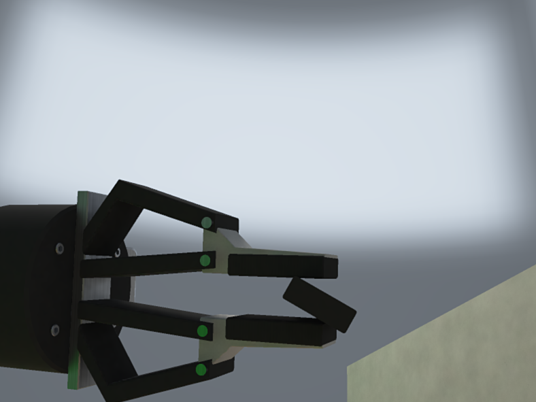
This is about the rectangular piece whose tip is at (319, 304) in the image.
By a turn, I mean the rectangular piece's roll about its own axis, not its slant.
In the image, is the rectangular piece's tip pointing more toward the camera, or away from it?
toward
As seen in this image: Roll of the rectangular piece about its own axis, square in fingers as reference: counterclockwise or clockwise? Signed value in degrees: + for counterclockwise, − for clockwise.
-28
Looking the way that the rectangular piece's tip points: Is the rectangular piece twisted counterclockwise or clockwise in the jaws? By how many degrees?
counterclockwise, 28 degrees
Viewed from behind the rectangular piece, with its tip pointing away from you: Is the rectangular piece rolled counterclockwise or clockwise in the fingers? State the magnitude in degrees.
counterclockwise, 28 degrees
